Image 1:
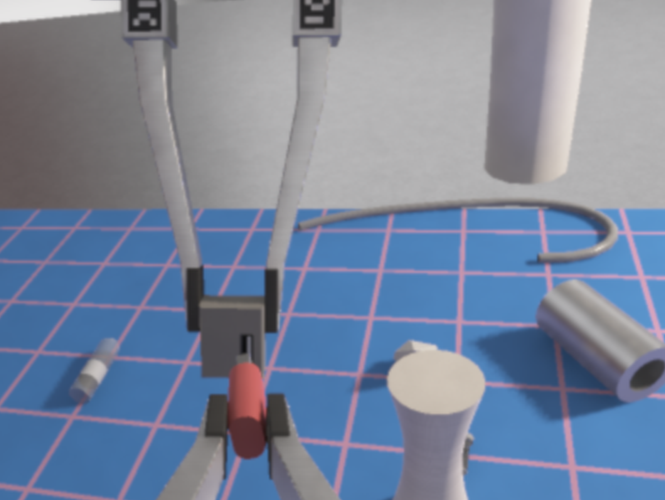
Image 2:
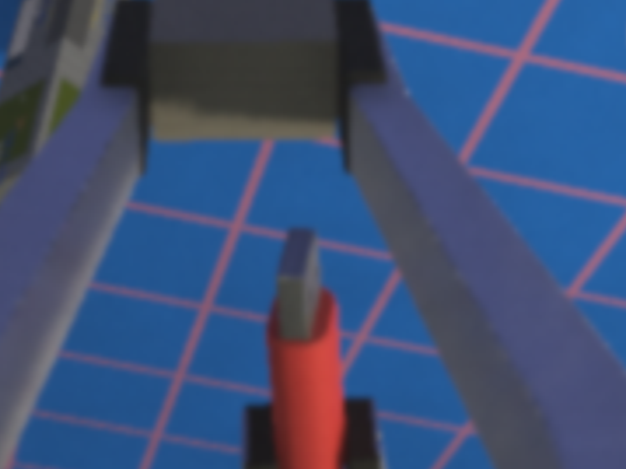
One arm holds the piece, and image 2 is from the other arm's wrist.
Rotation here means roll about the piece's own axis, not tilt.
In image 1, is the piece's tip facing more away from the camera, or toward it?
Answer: Away
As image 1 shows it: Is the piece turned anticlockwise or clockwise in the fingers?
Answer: Anticlockwise
